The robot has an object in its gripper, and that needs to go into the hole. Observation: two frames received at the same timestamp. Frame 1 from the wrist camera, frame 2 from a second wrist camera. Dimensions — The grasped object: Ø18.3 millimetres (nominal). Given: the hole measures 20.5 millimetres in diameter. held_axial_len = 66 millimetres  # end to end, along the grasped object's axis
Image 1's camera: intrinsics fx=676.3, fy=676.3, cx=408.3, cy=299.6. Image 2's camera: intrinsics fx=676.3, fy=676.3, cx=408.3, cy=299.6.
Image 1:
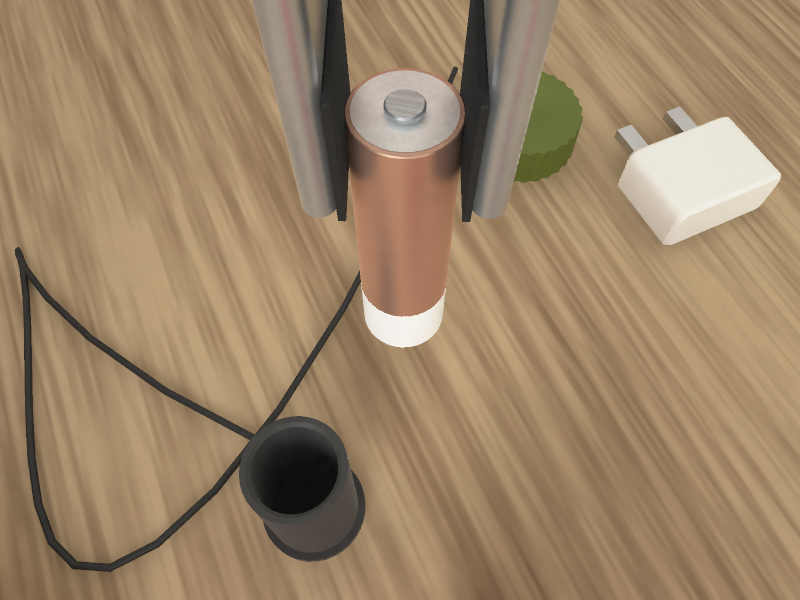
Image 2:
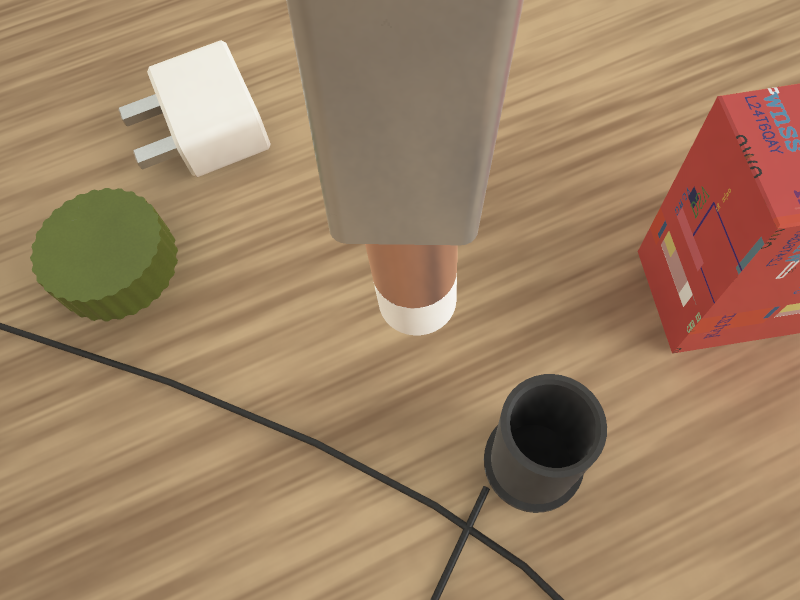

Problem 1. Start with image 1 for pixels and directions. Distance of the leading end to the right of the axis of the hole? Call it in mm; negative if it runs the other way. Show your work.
Leading end at [403, 312], hole at [293, 468]
Gap along the axis ≈ 17.3 mm
Pushed straight in, it lands at [403, 343]
Its miss has a component of 130.1 px to the right
Scale that way ≈ 4.12 px/mm
Offset = 130.1 / 4.12 = 31.6 mm
Answer: +31.6

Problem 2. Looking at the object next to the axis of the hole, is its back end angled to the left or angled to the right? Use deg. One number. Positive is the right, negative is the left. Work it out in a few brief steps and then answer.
Leading end at [403, 312]
50 mm back along its center line: [404, 174]
If it were straight, that would be at [404, 174]
The difference has a component of 0.0 px to the left
At about 5.88 px/mm, that's 0.0 / 5.88 = 0.0 mm
Its back end leans asin(0.0 / 50) = 0° that way
Answer: 0

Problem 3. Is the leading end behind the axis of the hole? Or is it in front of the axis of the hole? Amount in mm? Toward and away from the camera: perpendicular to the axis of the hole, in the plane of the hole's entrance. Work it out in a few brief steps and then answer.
Image 1: leading end at [403, 312], hole at [293, 468]
Image 2: leading end at [417, 300], hole at [553, 424]
Let g be the gap along the axis, d the offset away from image 1's camera, and s the offset to the right in image 1
s ≈ 31.6 mm
In image 1 it looks 18.7 mm out along the axis: 0.3 g + 0.9 d - 0.31 s = 18.7
In image 2 it looks 9.8 mm out along the axis: 0.29 g - 0.66 d + 0.69 s = 9.8
Solving: g = 17.4 mm, d = 25.8 mm
Answer: Behind, 25.8 mm
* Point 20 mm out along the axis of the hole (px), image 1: [280, 442]
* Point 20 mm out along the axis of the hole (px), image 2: [566, 399]
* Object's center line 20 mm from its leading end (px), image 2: [413, 259]
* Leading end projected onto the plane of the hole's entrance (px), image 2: [420, 328]
